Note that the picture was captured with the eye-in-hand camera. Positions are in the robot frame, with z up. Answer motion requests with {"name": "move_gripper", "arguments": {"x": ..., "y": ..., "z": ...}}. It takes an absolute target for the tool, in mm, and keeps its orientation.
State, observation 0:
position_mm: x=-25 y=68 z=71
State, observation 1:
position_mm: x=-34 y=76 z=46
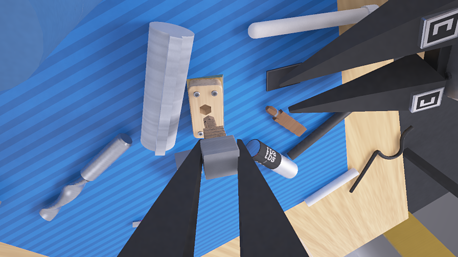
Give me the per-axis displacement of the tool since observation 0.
x=-9 y=8 z=-25
